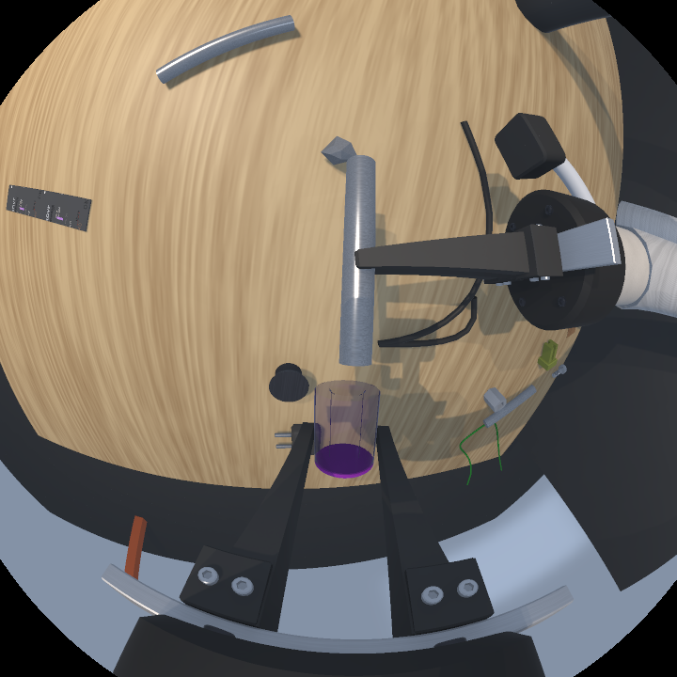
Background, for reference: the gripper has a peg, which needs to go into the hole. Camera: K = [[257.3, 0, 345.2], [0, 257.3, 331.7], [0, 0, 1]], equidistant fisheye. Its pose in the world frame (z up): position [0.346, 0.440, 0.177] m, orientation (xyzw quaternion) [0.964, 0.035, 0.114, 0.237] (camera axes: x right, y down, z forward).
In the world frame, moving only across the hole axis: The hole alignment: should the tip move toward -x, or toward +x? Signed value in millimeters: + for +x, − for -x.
-3
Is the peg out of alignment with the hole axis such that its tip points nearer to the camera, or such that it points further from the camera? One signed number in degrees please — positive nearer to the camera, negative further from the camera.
4
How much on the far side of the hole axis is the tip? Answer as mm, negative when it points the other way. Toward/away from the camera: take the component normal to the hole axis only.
1
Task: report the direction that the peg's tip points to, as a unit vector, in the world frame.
[-0.01, -0.91, 0.42]
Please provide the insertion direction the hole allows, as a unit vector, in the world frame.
[0.00, -0.93, 0.36]
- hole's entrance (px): (347,389)
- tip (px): (355,363)
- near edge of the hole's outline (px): (346,395)
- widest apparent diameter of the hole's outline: 33 px
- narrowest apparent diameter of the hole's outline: 11 px
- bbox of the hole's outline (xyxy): [331, 384, 363, 395]
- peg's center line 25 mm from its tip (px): (357,304)
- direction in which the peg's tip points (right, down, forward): [-0.03, 1.00, 0.04]
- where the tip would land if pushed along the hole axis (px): (354,388)
